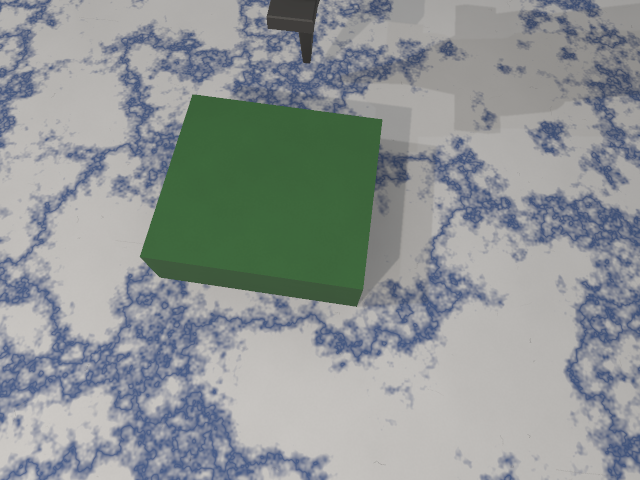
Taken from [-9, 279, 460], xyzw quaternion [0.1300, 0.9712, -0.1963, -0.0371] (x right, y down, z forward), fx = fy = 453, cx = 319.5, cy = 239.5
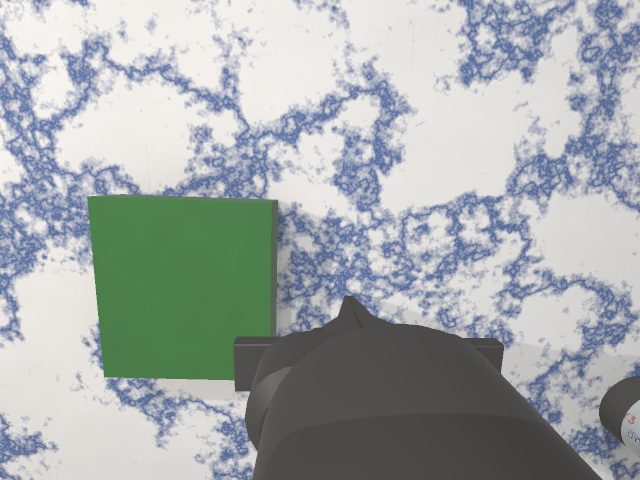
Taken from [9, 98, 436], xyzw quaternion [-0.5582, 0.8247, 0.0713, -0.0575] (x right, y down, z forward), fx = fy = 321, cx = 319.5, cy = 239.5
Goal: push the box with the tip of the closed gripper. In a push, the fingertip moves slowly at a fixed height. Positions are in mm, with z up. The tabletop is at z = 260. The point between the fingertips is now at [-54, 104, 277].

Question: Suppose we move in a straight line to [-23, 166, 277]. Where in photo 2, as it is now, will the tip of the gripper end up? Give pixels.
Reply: [215, 289]

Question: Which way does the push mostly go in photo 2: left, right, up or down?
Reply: left

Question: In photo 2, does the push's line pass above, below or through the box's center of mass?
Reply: Through it

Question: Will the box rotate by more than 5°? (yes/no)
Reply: no

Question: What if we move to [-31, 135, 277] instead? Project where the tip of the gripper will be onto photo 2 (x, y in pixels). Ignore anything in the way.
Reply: [276, 280]
